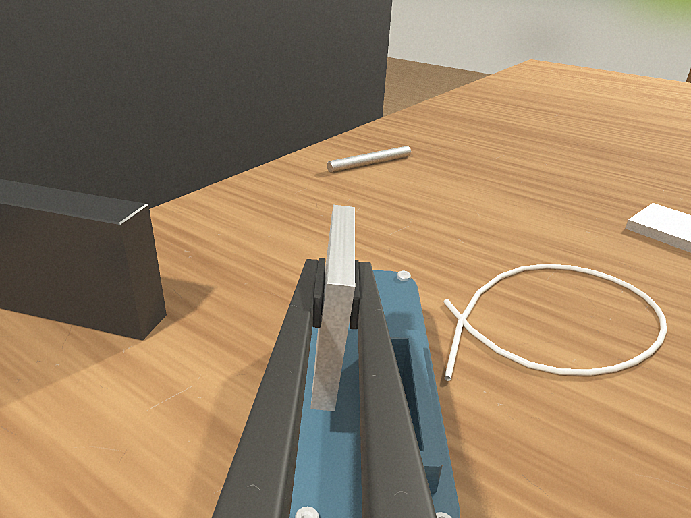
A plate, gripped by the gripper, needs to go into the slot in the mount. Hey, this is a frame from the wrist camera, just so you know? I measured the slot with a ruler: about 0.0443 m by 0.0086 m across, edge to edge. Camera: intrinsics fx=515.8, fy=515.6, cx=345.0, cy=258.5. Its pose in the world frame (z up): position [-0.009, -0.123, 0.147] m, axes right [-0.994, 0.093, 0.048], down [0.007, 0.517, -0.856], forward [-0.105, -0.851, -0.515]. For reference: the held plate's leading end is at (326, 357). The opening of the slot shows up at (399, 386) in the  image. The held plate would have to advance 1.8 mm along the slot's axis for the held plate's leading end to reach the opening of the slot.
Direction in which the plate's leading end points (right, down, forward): [-0.12, 0.85, 0.51]
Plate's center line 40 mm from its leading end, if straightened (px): (330, 243)
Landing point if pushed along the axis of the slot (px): (325, 361)
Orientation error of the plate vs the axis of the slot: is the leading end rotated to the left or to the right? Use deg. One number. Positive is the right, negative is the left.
-4
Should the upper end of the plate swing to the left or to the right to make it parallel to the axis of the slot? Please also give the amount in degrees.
Left, 4 deg
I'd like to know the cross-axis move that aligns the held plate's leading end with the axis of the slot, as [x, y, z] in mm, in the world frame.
[-20.9, 11.4, 0.0]
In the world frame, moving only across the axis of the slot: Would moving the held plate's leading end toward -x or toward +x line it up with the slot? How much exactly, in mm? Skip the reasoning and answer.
-x, 21 mm
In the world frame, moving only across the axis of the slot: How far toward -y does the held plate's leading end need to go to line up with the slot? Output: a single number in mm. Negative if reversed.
-11
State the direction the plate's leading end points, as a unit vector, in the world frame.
[0.08, -0.01, -1.00]
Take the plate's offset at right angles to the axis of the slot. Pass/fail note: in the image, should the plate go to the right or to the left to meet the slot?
To the right
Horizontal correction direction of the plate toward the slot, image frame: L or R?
R
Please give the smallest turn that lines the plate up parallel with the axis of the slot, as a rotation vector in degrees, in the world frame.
[1, 4, 0]
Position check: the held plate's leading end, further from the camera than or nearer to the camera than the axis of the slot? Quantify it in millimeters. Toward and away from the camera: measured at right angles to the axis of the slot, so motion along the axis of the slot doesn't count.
Further, 7 mm
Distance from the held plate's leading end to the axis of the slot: 24 mm
